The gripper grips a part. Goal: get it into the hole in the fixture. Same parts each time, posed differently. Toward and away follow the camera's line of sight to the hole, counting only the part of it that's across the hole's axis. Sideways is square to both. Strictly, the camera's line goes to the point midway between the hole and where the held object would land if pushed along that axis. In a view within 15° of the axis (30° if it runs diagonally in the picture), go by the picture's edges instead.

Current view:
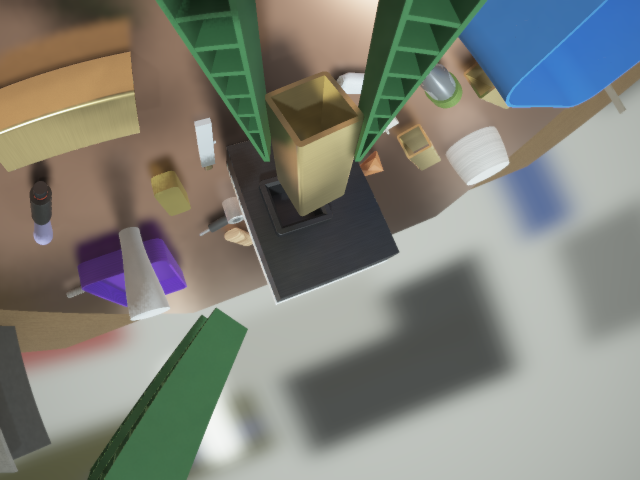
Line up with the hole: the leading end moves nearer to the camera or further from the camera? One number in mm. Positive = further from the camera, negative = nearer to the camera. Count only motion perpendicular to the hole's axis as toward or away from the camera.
5.9
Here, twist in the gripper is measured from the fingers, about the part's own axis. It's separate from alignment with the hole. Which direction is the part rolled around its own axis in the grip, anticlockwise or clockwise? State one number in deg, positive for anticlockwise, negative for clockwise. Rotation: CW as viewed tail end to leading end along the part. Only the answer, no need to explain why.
30
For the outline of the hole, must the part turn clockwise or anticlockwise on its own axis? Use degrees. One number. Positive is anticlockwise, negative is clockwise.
-8

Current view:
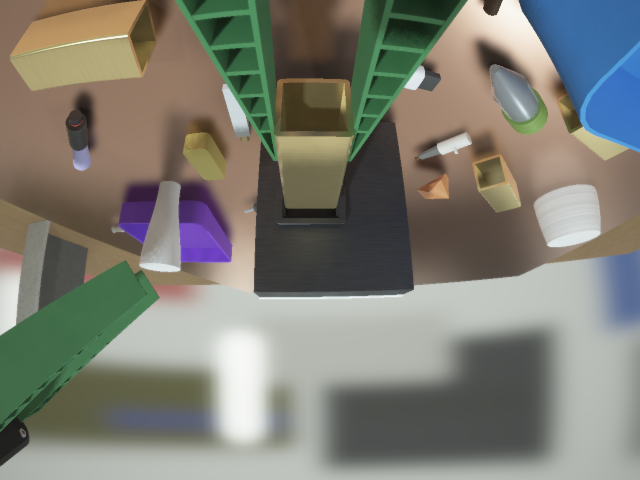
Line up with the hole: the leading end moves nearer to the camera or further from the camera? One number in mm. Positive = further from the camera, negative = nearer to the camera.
0.0
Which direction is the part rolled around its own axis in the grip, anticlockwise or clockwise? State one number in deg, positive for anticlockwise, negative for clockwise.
0
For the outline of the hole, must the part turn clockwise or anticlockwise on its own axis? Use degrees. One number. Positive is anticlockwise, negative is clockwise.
0

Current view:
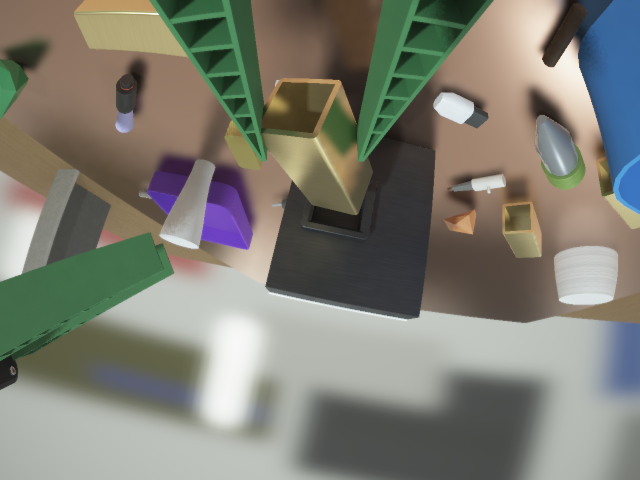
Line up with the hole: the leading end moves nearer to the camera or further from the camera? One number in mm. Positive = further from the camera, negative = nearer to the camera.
-2.0
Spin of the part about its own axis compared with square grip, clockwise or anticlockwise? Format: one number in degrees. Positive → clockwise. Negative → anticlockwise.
23
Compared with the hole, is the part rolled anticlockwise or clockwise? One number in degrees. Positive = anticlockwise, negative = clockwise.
-9

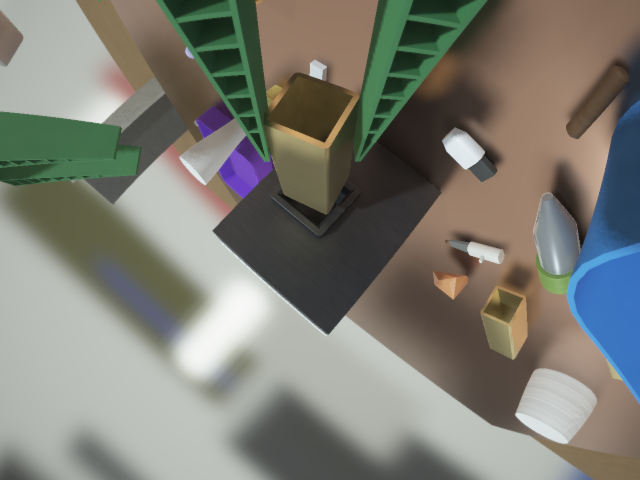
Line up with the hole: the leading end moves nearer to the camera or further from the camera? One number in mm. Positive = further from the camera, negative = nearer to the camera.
-0.1
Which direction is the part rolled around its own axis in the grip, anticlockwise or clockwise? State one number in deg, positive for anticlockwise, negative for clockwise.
-28
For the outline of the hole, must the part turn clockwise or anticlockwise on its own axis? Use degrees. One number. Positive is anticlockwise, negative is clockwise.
-13

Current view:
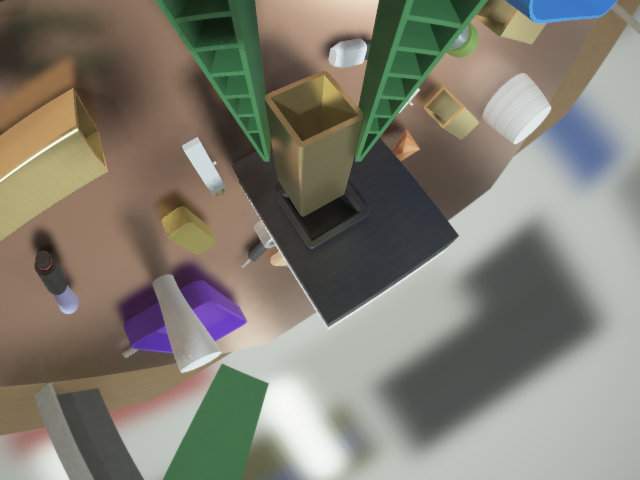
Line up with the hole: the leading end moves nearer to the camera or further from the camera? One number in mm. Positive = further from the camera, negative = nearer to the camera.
-10.0
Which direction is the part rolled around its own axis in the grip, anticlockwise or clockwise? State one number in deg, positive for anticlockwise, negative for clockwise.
31
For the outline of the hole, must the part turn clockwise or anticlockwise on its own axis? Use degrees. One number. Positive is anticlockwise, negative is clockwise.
0

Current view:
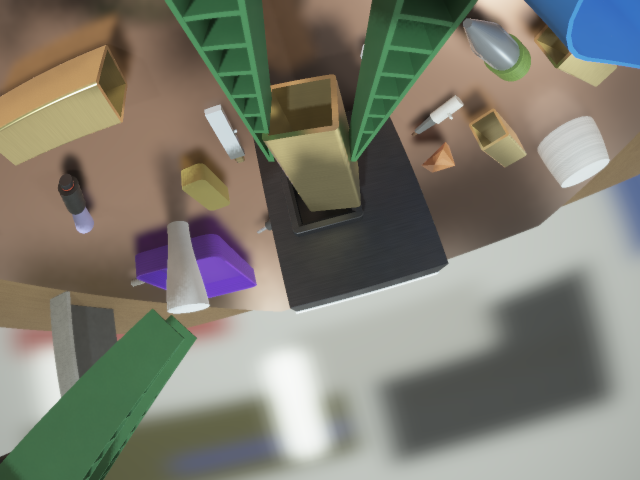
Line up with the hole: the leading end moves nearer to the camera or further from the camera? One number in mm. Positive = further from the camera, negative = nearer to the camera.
-1.2
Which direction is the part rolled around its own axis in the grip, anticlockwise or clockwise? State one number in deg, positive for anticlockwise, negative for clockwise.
0
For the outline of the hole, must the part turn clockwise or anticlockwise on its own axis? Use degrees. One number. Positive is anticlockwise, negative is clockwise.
13

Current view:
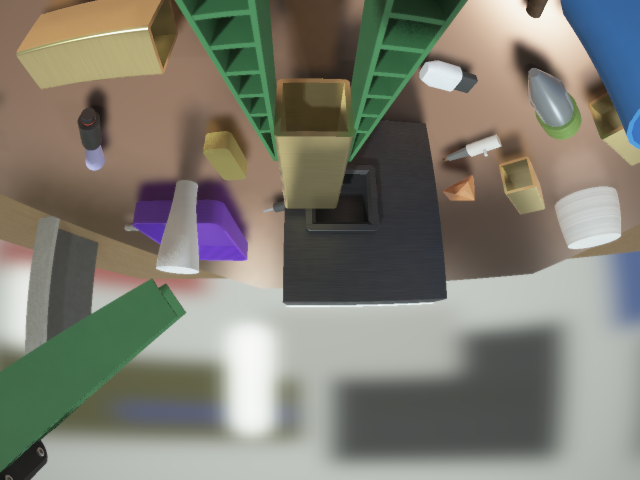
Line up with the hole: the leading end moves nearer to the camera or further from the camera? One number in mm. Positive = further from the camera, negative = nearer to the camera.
-5.2
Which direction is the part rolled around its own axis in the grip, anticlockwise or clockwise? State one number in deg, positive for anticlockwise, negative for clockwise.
0
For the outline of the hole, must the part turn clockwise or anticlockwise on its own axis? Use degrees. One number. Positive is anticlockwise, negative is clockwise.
-1

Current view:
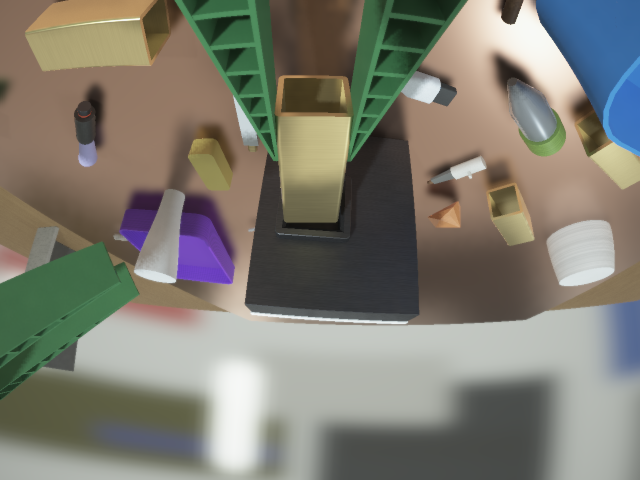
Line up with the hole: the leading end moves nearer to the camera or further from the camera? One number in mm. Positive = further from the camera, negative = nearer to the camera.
-0.1
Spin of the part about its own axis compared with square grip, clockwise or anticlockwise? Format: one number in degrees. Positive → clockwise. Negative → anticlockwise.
0
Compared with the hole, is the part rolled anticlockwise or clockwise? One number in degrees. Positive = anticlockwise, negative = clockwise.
5
